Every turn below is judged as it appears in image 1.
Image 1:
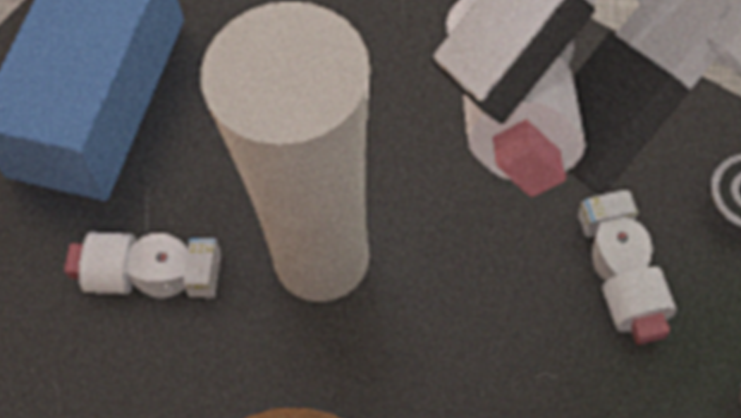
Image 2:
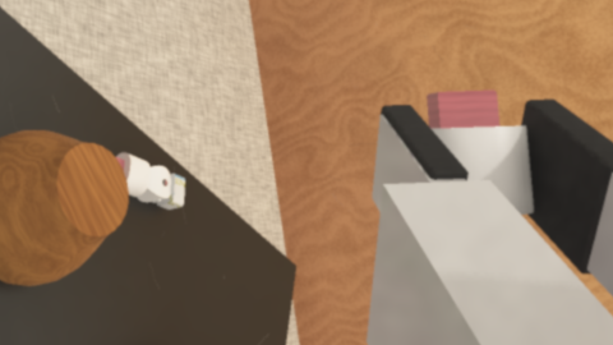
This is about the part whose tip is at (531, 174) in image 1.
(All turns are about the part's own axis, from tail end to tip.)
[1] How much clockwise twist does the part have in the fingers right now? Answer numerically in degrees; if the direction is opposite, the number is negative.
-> +6
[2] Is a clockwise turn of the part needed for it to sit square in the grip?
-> No
